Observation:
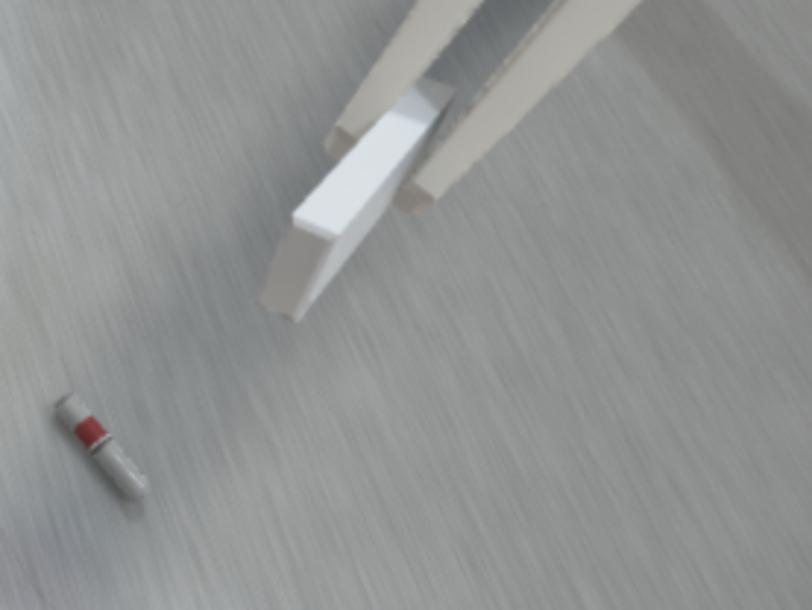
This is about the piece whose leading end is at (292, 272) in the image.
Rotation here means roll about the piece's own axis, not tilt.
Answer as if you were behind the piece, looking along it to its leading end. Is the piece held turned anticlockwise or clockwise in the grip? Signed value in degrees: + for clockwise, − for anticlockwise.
15
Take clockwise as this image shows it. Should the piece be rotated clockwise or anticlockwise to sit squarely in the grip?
clockwise
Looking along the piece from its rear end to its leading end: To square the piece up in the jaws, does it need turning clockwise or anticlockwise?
anticlockwise
